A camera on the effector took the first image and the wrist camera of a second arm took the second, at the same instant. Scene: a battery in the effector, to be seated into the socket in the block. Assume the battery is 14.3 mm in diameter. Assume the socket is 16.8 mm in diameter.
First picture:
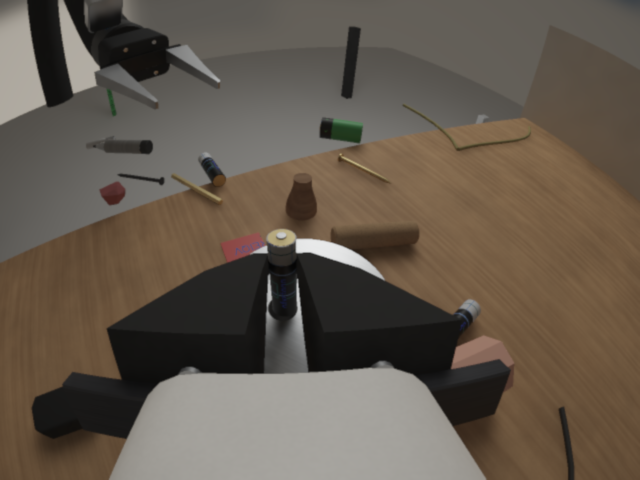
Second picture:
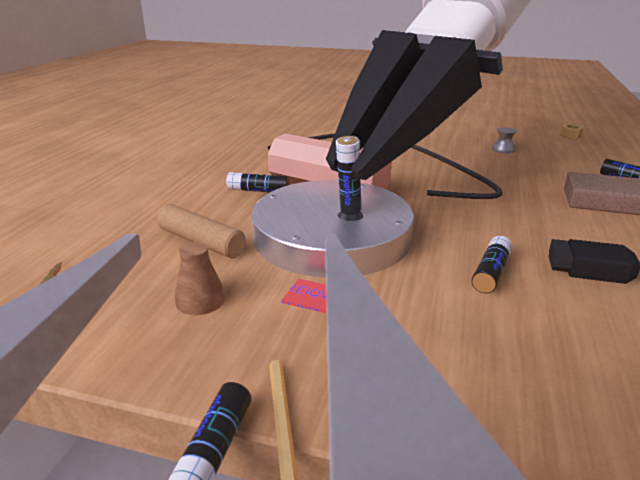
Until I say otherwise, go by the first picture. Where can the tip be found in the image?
(284, 307)
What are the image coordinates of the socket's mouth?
(282, 308)
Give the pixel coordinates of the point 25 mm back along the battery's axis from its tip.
(283, 276)
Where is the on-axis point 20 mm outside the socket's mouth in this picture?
(282, 287)
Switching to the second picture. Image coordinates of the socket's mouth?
(350, 215)
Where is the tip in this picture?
(350, 209)
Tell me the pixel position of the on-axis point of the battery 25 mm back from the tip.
(349, 176)
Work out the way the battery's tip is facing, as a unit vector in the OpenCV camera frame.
[0.08, 0.81, 0.58]
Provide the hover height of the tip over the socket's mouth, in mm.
3.2 mm
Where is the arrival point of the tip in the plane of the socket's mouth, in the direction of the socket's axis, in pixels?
(350, 213)
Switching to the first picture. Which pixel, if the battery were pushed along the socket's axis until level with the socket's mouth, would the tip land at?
(284, 310)
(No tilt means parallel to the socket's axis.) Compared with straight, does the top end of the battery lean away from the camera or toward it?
away
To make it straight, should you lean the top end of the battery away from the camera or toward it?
toward
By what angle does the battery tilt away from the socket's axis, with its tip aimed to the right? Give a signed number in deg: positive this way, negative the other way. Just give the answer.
1
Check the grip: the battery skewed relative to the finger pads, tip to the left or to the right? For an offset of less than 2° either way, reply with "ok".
ok
